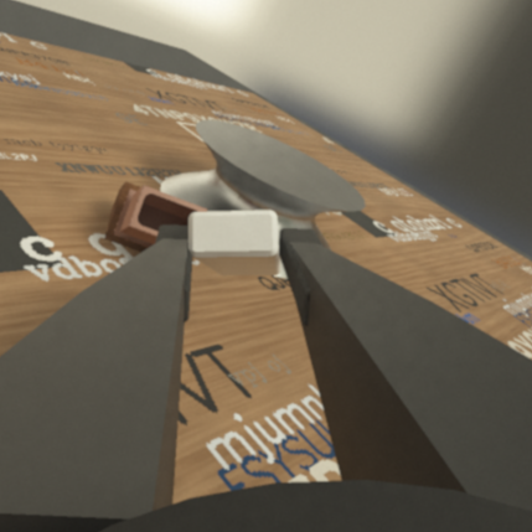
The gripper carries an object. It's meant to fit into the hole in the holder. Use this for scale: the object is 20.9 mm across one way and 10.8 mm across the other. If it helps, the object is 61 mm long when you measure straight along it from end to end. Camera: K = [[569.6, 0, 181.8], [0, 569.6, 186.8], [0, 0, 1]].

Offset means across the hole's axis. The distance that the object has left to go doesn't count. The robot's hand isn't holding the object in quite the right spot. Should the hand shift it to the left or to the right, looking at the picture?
It should shift it to the left.
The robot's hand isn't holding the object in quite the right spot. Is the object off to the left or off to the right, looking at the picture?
It's off to the right.
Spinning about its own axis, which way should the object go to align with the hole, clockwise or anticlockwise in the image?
It should go clockwise.
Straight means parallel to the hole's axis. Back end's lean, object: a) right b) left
b
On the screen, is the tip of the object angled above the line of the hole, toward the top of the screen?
No
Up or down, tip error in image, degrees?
Down 4°
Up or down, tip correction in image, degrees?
Up 4°
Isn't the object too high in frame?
No
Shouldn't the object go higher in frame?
Yes
